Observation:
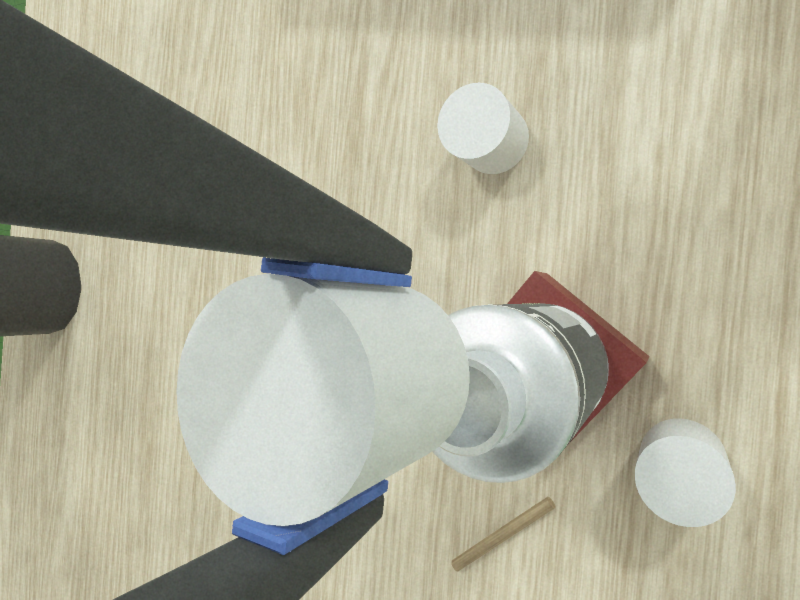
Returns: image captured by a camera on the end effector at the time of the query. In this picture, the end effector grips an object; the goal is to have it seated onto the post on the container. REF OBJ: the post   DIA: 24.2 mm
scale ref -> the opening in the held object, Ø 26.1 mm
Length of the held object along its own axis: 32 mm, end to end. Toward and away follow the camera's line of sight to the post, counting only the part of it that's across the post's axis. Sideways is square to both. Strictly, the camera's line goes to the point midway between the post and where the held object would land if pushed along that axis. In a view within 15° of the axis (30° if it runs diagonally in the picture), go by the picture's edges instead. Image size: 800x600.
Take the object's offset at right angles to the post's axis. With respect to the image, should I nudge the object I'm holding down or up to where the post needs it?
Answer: down
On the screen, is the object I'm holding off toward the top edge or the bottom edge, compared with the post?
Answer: top
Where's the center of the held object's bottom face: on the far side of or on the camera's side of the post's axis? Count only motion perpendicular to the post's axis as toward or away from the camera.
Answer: Camera's side
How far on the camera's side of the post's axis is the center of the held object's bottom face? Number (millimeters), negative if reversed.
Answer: 6.5
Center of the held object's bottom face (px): (386, 372)
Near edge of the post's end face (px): (504, 390)
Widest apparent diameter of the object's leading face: 178 px
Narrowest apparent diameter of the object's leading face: 155 px
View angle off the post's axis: 22°
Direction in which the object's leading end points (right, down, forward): [0.45, 0.04, 0.89]
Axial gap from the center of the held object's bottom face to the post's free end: 42.7 mm
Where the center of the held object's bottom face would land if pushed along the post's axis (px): (467, 352)
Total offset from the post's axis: 13.1 mm
